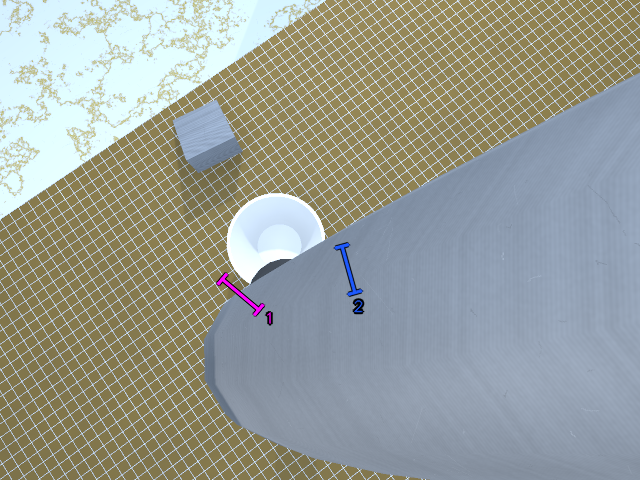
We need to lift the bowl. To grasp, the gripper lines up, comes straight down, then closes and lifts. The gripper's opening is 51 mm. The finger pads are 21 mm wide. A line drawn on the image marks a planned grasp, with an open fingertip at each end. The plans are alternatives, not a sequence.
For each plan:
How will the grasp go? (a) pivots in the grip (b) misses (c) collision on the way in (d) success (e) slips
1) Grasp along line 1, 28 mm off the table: b
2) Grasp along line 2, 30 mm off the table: b
